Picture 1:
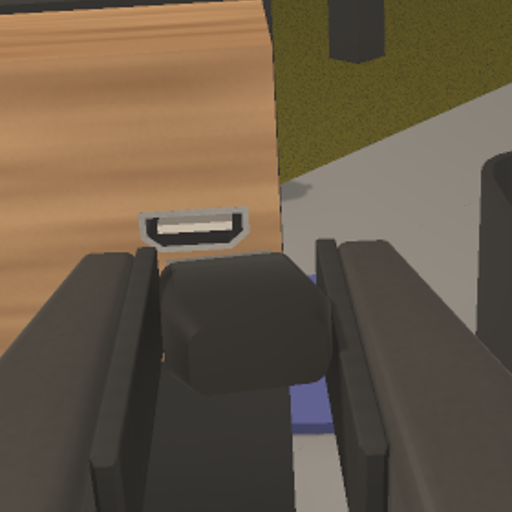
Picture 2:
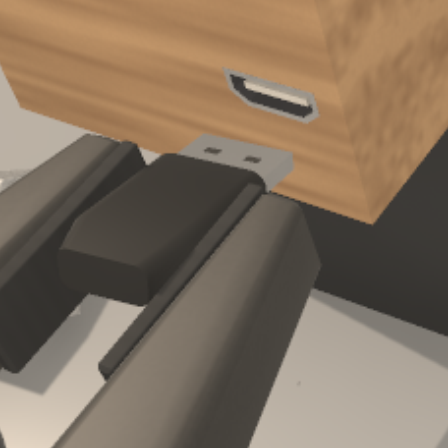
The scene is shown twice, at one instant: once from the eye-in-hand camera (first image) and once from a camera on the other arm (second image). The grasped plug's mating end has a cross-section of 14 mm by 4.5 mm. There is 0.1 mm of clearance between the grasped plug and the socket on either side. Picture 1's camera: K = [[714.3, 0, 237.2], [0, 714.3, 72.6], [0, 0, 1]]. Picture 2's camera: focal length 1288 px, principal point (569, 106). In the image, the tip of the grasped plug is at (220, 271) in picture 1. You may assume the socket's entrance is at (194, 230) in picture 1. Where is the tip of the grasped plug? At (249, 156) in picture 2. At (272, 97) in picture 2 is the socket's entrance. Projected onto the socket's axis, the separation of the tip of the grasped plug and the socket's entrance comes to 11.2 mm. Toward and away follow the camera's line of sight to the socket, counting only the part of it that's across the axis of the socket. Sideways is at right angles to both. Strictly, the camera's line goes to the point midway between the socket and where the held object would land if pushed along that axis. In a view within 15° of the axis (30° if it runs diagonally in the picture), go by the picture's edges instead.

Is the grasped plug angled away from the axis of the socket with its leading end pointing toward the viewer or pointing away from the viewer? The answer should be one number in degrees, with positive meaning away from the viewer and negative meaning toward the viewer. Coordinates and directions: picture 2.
+19
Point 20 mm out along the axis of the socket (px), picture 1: (186, 309)
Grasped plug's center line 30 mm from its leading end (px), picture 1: (253, 344)
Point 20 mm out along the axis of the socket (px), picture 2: (187, 188)
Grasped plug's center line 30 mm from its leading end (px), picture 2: (119, 263)
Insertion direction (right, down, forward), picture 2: [0.43, -0.63, 0.64]
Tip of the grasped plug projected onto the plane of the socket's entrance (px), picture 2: (295, 106)
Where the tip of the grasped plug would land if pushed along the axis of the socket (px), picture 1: (221, 231)
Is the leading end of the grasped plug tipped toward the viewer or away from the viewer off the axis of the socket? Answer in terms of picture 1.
Away
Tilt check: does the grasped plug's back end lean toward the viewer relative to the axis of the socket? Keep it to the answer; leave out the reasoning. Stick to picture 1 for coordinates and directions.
Yes
